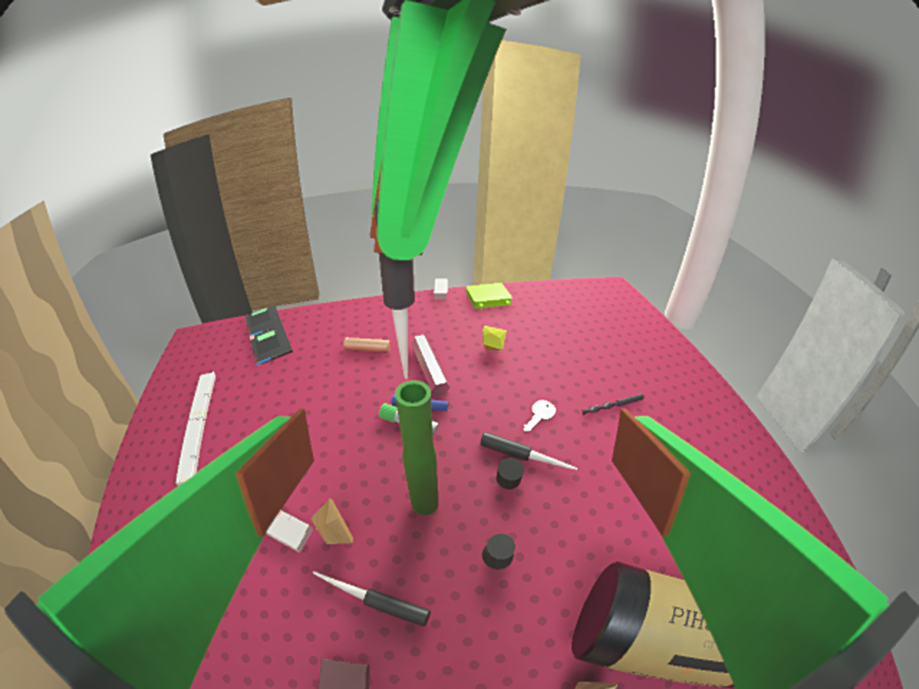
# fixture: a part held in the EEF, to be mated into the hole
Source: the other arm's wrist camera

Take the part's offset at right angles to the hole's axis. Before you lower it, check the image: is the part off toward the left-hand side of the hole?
Yes
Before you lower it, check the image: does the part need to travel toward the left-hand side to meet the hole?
No
